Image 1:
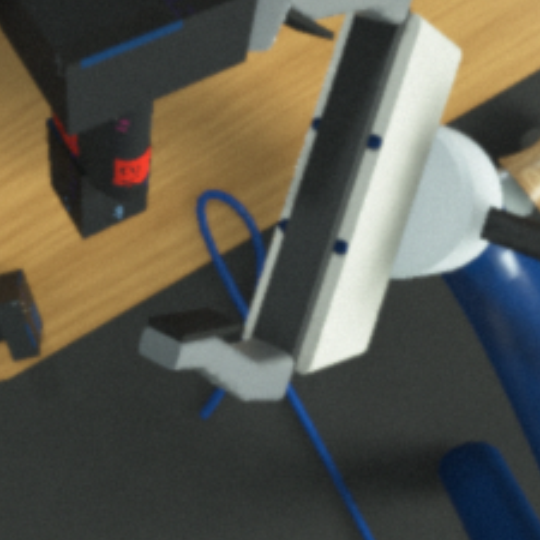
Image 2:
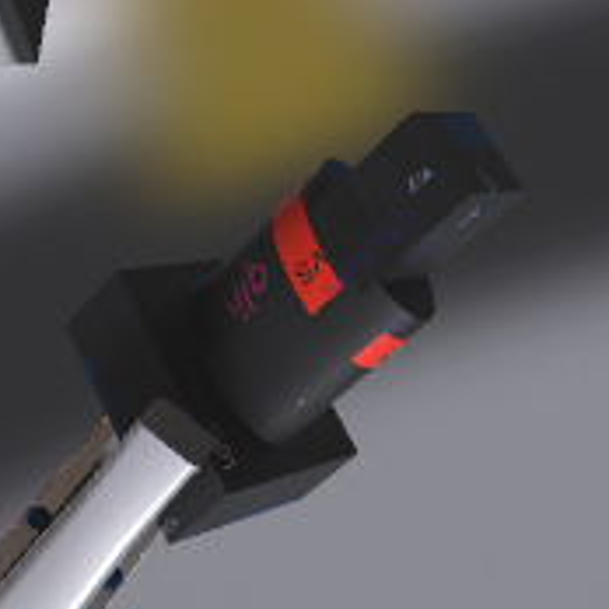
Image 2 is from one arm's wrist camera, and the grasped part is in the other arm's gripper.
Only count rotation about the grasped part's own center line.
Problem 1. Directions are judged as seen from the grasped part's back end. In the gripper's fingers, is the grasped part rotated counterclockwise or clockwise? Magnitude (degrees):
counterclockwise, 28°
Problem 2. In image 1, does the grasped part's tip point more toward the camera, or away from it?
away
